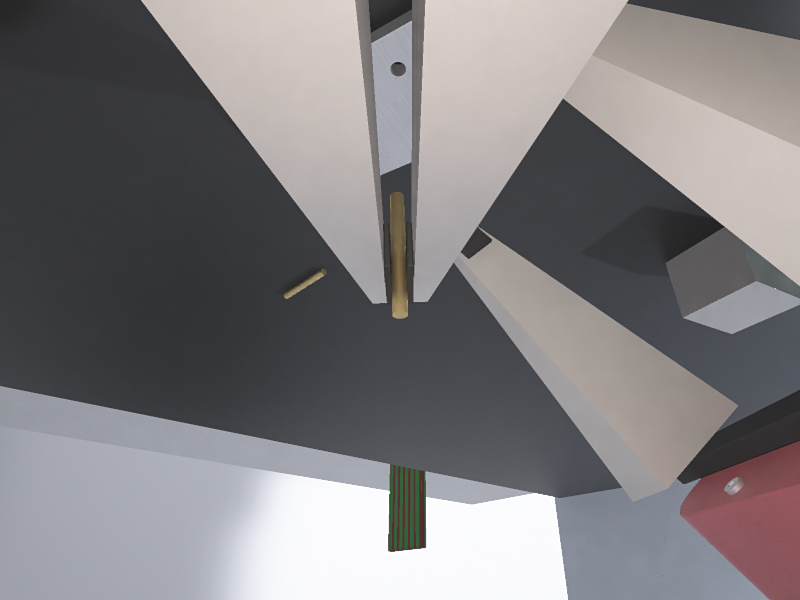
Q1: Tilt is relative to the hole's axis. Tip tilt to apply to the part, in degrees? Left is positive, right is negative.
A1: -2°
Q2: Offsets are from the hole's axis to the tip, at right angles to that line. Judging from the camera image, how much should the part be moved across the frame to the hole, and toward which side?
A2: 0.7 mm toward the left
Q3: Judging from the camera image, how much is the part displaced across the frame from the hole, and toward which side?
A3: 0.7 mm toward the right
